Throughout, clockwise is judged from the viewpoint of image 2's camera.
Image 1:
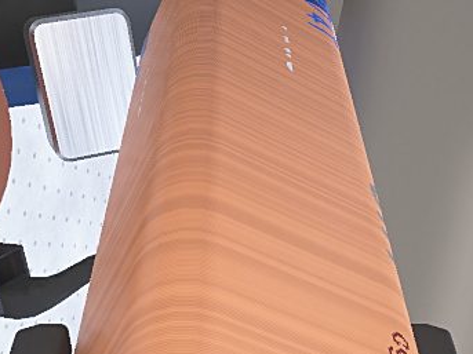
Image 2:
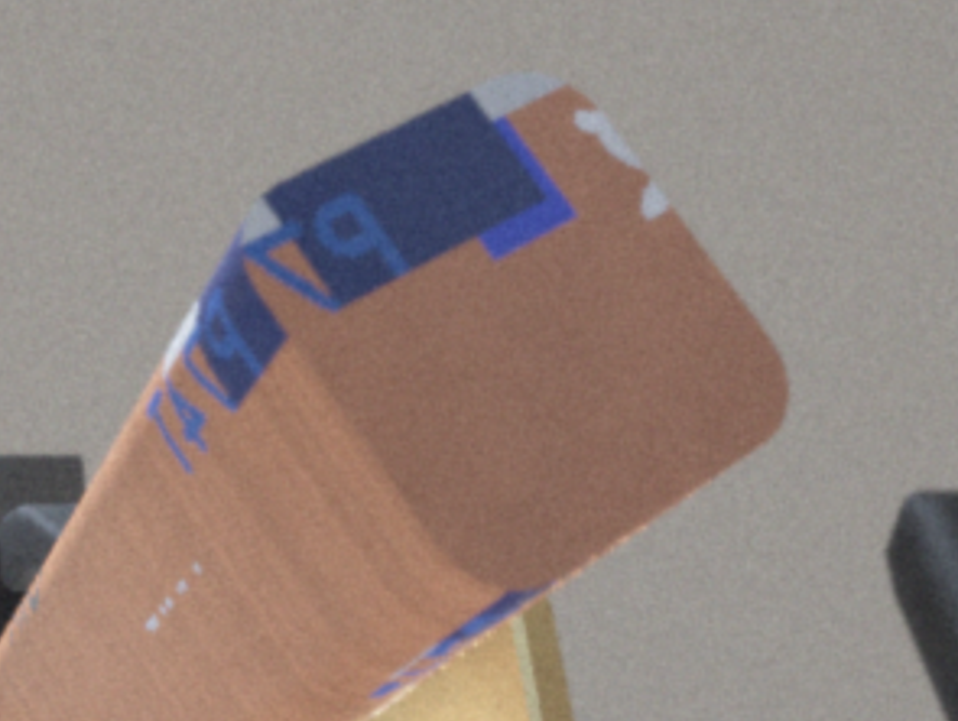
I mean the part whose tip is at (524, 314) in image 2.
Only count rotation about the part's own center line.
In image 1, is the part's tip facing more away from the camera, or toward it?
Away
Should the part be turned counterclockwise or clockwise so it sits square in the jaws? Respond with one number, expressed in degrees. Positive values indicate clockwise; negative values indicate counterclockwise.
27.7
